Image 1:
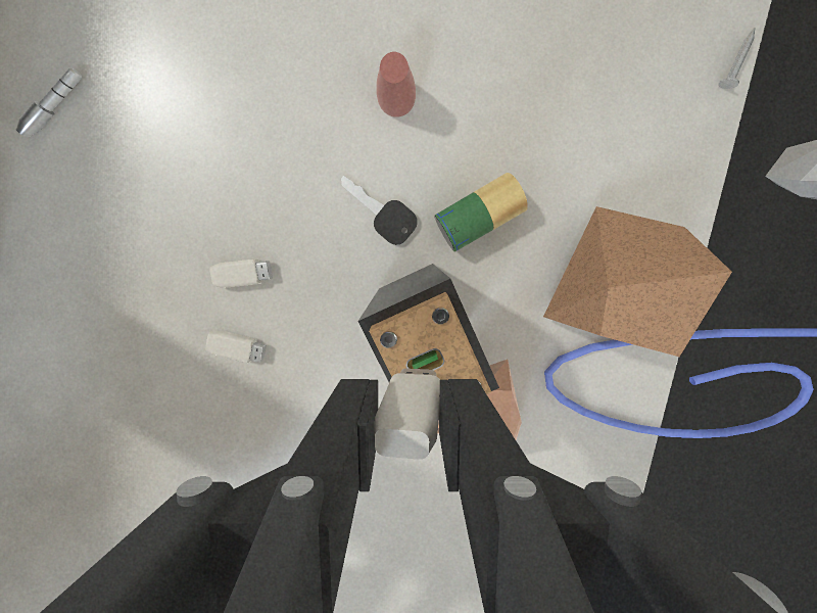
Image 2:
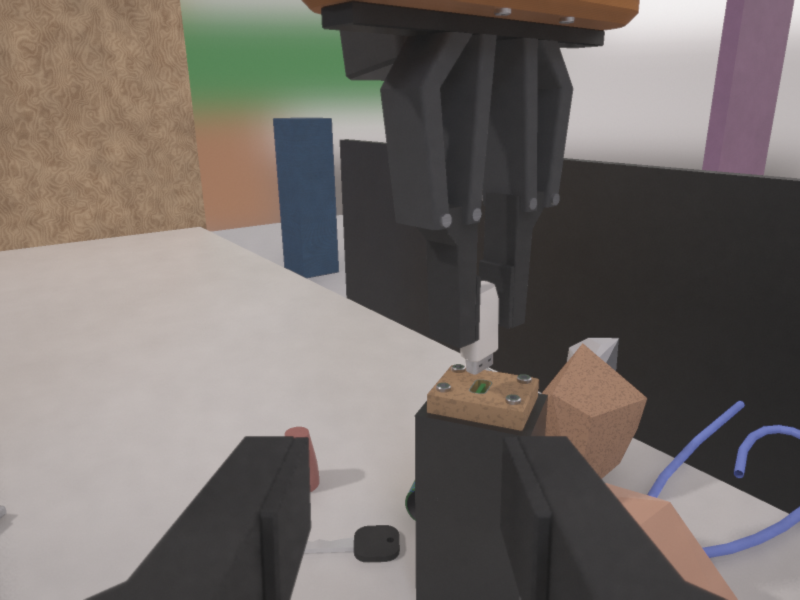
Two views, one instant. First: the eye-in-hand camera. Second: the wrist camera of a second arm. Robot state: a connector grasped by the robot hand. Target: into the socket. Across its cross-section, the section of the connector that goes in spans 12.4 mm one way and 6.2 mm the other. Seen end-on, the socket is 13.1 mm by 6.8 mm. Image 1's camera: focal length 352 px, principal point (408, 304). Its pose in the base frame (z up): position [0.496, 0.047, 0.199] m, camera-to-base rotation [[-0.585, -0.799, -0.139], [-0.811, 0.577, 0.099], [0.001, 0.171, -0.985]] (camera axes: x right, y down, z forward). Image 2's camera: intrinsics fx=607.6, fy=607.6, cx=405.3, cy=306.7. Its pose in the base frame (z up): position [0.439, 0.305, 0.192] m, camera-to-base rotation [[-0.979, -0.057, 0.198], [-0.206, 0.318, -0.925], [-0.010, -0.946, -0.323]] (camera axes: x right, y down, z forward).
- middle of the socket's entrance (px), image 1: (425, 363)
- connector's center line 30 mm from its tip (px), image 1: (405, 427)
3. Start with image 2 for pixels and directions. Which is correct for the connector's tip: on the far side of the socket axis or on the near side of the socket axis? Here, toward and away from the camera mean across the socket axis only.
near side
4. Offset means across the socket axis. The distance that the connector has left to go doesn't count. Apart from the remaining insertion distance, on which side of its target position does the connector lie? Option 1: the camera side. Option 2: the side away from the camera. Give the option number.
1
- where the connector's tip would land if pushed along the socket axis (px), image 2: (478, 389)
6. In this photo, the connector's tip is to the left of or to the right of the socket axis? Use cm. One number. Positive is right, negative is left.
-0.1
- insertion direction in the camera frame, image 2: [0.01, 0.95, 0.32]
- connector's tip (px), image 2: (479, 367)
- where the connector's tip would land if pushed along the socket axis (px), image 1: (417, 366)
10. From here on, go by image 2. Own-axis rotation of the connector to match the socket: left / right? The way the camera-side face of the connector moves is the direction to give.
right
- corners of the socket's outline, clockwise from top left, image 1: (405, 362), (437, 347), (445, 363), (413, 378)
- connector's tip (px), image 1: (418, 377)
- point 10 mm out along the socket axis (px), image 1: (426, 372)
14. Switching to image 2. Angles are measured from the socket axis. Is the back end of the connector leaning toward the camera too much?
Yes
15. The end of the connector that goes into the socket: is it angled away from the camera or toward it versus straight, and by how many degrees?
Away from the camera, 8.9°
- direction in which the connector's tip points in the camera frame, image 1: [0.14, -0.24, 0.96]
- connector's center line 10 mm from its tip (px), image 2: (479, 346)
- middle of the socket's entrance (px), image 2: (480, 386)
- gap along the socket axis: 1.1 cm
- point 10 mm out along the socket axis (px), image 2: (481, 365)
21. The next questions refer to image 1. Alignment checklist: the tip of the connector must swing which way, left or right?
left
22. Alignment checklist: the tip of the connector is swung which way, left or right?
right
